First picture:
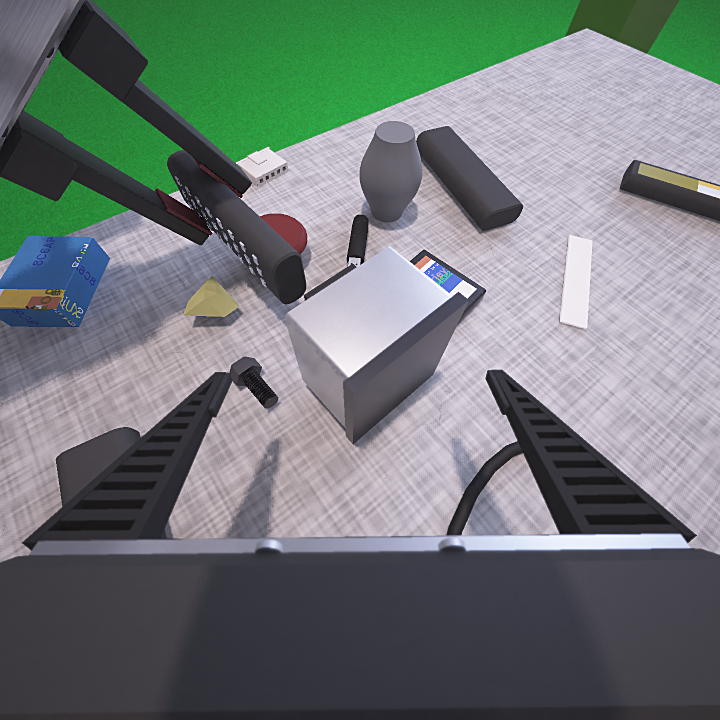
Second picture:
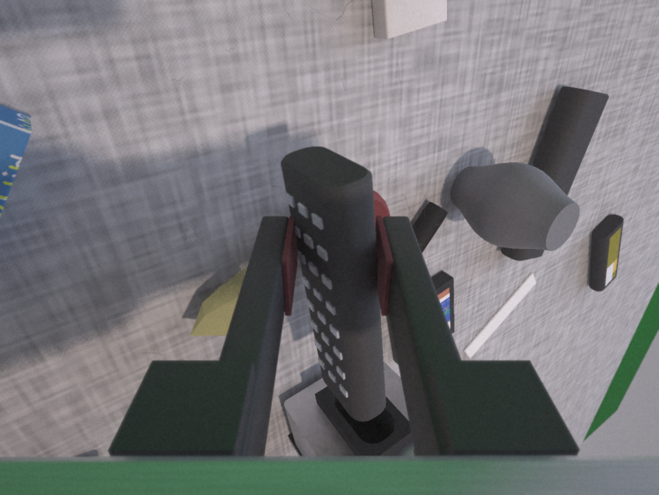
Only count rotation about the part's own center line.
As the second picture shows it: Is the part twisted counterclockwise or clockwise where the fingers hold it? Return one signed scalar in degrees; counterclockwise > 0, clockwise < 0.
+32

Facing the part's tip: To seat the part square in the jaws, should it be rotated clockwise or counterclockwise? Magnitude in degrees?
Counterclockwise, 32°

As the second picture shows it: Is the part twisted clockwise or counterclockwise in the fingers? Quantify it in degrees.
Counterclockwise, 32°

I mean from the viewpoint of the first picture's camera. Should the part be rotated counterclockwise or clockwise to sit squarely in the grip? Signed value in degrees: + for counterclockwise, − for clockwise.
+32
